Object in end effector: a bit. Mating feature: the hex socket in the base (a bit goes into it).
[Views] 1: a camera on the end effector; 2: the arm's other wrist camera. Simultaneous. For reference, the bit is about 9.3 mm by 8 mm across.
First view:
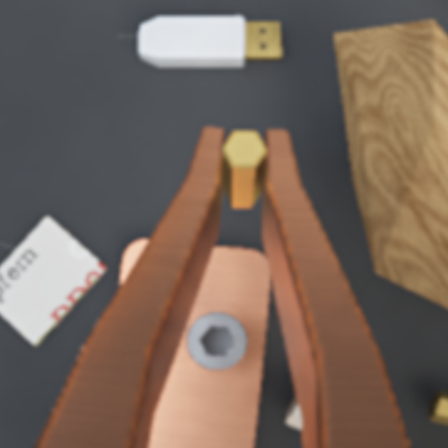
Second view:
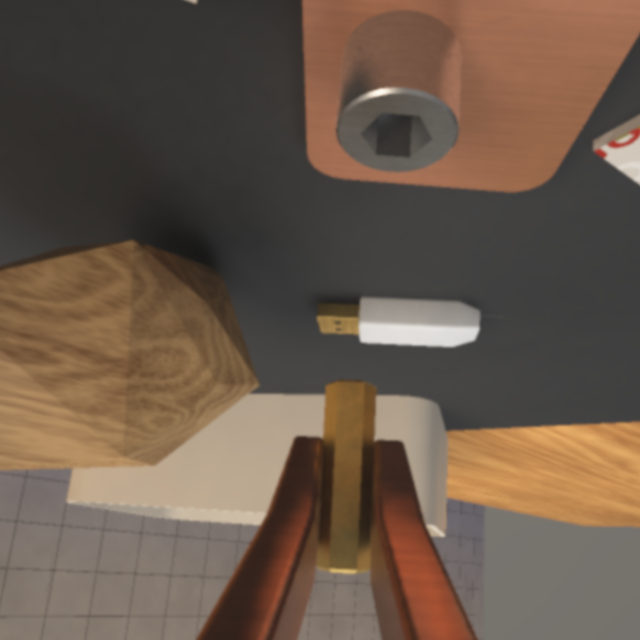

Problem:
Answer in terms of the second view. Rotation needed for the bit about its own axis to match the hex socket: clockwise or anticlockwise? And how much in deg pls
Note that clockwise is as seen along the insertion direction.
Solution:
2° clockwise
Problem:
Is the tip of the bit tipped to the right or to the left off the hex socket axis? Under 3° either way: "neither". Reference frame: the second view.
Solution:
neither
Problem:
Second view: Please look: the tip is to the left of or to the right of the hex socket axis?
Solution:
Left
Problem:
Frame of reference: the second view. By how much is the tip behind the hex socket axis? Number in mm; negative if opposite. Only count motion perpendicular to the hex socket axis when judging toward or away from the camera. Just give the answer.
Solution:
36.8
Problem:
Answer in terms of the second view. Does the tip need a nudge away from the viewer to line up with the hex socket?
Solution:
No
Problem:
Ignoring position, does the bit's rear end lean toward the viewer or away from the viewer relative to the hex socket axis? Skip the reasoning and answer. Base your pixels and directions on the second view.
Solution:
Away
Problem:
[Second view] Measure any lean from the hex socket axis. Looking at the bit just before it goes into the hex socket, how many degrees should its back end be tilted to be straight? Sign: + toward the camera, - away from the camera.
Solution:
+4°
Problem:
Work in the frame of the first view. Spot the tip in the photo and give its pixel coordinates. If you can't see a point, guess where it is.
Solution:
x=242, y=192
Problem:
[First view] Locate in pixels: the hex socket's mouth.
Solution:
x=216, y=341
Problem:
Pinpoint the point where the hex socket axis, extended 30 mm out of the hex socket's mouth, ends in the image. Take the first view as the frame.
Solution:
x=217, y=339
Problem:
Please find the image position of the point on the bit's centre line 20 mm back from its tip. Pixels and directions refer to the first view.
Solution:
x=243, y=167
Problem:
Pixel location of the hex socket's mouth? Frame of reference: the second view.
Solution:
x=396, y=136
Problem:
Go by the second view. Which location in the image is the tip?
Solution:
x=351, y=383
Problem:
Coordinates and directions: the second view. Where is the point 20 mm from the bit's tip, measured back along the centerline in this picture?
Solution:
x=346, y=494
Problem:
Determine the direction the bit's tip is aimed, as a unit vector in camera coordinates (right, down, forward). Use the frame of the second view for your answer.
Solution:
[0.05, -0.98, 0.20]
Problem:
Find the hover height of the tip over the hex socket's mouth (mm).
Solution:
24.1
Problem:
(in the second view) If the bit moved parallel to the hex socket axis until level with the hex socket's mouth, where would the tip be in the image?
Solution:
x=359, y=263
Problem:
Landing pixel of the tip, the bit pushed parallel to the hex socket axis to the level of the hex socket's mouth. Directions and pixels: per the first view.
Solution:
x=239, y=211
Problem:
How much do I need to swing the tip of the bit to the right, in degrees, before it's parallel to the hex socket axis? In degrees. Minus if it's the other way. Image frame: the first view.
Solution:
-1
